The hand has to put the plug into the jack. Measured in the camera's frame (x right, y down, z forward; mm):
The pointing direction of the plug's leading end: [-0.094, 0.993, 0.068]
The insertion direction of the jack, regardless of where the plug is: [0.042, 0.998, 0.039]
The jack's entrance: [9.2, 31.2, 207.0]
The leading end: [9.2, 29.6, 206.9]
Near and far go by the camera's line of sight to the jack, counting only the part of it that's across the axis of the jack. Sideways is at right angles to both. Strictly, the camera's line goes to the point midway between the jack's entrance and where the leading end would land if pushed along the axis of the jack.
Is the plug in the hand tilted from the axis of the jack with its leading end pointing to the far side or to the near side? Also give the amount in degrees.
1 degree to the far side
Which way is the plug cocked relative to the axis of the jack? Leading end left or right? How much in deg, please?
8 degrees left
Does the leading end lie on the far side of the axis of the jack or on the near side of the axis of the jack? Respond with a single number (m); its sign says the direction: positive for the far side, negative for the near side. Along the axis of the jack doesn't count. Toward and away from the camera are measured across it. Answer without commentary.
0.0000
